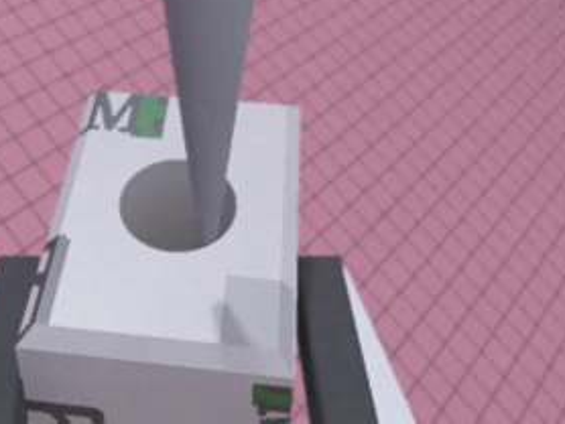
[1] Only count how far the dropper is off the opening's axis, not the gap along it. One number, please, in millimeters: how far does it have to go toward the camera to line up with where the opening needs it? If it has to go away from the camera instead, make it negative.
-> -12.1 mm

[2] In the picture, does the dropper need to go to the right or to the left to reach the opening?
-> It needs to go to the left.

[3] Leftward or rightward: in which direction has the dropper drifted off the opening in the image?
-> Rightward

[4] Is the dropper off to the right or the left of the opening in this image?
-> The right
